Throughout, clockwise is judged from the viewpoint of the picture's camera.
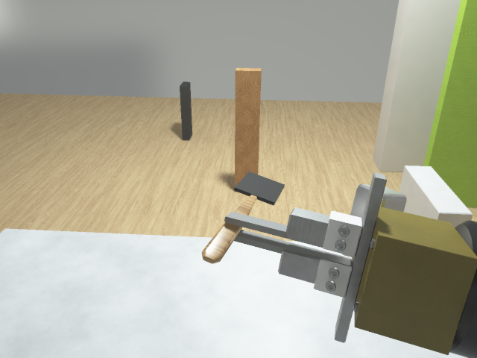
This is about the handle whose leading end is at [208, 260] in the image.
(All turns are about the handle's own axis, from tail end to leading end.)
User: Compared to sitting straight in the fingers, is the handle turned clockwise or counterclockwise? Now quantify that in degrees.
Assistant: Clockwise, 8°
